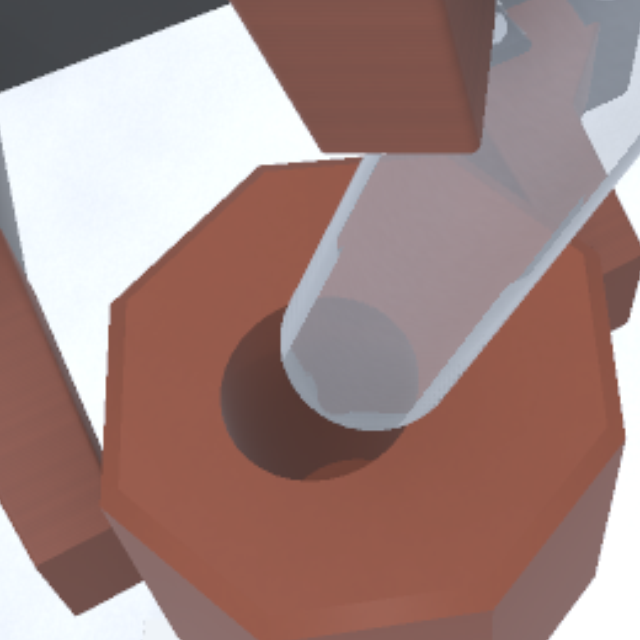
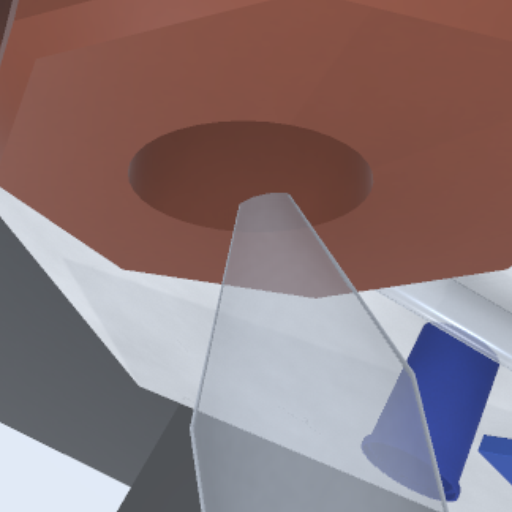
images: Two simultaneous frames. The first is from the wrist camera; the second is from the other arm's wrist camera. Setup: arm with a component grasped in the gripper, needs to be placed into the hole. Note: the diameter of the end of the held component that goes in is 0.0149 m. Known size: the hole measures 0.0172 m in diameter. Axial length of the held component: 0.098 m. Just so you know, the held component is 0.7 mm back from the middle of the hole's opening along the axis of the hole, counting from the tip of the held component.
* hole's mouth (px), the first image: (320, 385)
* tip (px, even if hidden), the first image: (338, 394)
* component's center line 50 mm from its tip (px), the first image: (503, 140)
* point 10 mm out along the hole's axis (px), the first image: (311, 340)
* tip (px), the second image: (264, 201)
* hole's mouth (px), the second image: (251, 181)
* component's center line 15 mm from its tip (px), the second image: (309, 429)
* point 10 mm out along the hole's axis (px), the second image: (243, 326)
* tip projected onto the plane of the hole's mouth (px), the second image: (265, 192)
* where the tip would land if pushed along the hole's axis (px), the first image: (338, 397)
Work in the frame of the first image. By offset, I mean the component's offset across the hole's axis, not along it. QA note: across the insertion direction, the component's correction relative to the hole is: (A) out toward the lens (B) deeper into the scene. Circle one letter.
B
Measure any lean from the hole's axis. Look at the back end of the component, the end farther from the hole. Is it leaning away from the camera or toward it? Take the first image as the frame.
Toward it
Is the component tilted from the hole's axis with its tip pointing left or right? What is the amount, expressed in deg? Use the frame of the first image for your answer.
left, 15°
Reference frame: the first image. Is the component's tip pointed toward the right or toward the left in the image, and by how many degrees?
Toward the left, 15°
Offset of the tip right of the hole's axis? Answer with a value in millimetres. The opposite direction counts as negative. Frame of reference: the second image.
1
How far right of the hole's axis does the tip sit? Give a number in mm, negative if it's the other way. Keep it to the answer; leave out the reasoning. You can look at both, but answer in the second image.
1
